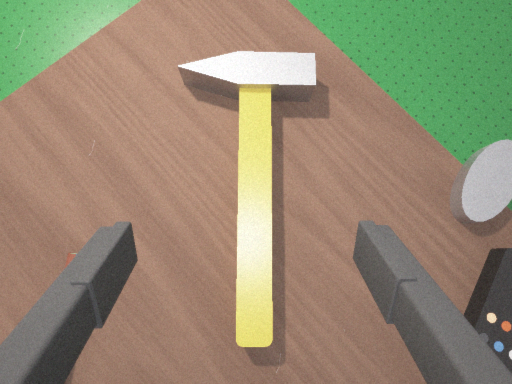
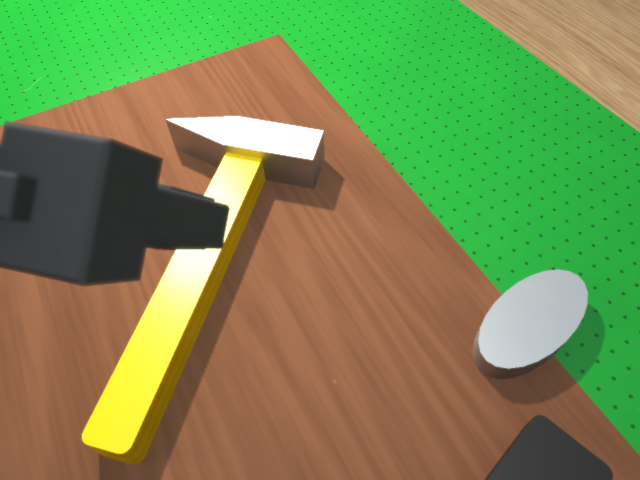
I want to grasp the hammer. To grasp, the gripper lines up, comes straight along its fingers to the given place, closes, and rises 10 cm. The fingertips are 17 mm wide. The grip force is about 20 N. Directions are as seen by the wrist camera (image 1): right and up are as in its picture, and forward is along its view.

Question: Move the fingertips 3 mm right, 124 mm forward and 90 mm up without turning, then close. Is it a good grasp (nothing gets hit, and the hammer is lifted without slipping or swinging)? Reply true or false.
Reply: true
